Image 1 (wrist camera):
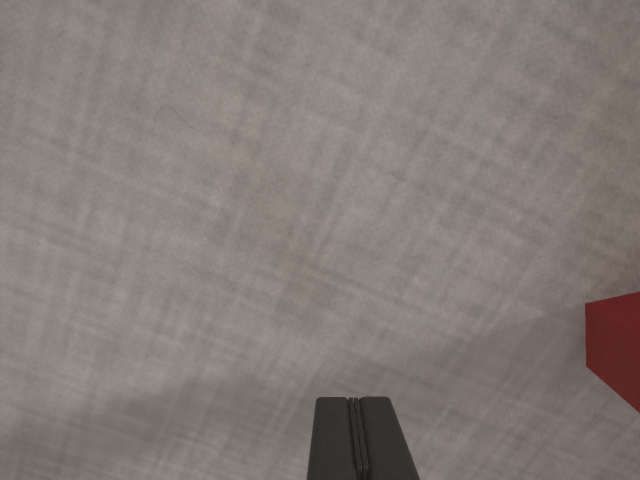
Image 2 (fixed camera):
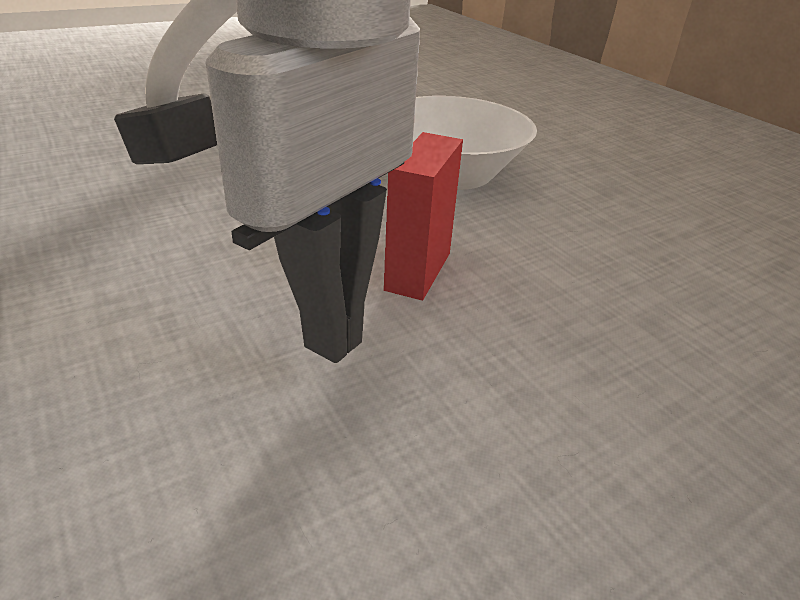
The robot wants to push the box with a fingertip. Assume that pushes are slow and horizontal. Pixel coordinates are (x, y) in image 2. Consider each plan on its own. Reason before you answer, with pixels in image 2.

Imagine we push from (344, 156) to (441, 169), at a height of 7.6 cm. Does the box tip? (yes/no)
Center of mass: (422, 216)
The push is 7.6 cm up, and the edge of the base is 1.4 cm past the center of mass.
Tipping takes table friction over about 0.2, and most tables have more.
Answer: yes

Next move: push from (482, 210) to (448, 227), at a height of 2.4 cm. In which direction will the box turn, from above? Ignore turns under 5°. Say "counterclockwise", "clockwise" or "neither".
Center of mass: (422, 216)
Looking along the push, its line passes 0.1 cm left of the center of mass.
That leaves almost no lever to turn it.
Answer: neither

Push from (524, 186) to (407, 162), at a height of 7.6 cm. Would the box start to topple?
Center of mass: (422, 216)
The push is 7.6 cm up, and the edge of the base is 1.3 cm past the center of mass.
Tipping takes table friction over about 0.2, and most tables have more.
Answer: Yes.

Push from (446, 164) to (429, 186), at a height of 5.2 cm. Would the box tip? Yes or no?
Center of mass: (422, 216)
The push is 5.2 cm up, and the edge of the base is 3.1 cm past the center of mass.
Tipping takes table friction over about 0.6, and most tables have less.
Answer: No
